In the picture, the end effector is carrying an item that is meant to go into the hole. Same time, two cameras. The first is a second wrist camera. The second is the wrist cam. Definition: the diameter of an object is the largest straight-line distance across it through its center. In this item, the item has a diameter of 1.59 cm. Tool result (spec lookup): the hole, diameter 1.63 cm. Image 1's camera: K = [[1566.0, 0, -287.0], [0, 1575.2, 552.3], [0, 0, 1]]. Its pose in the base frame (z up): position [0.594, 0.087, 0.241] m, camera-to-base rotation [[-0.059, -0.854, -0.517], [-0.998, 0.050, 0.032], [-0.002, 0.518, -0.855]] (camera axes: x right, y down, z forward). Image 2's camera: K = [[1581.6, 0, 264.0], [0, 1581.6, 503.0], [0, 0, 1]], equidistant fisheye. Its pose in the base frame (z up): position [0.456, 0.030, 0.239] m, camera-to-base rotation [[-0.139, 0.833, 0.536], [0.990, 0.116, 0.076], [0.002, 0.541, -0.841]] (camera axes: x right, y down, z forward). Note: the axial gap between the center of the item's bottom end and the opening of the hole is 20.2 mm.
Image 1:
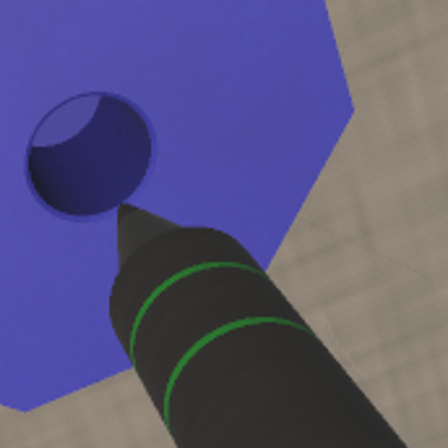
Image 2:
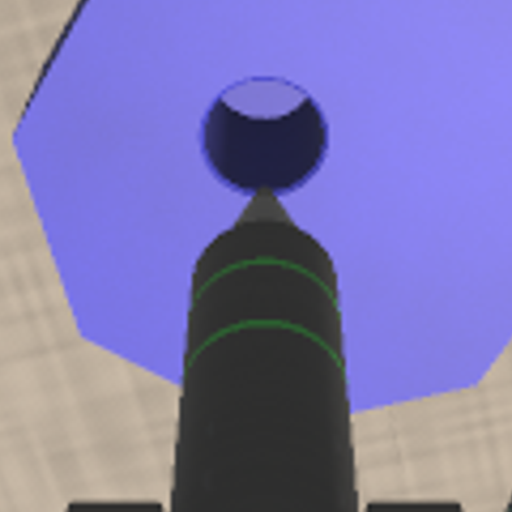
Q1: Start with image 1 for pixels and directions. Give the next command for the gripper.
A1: It's lined up and straight, so slide it straight in.
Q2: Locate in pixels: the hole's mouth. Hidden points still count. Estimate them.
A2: (90, 158)
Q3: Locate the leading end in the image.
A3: (123, 209)
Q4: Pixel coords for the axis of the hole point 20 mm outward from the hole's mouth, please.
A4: (124, 208)
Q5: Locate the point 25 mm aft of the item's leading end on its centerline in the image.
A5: (175, 285)
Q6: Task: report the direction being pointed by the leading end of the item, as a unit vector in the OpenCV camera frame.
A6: [0.00, -0.52, 0.85]
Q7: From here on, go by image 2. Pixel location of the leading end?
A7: (264, 191)
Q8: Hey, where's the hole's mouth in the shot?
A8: (263, 138)
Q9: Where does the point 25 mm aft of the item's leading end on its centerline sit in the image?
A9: (264, 274)
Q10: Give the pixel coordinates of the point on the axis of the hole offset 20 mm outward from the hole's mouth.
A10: (264, 191)
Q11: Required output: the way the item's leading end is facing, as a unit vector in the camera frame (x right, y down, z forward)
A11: [0.00, -0.54, 0.84]
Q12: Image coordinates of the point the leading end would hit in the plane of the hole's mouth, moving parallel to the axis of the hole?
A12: (264, 138)
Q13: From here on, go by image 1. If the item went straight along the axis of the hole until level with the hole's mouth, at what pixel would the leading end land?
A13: (90, 158)
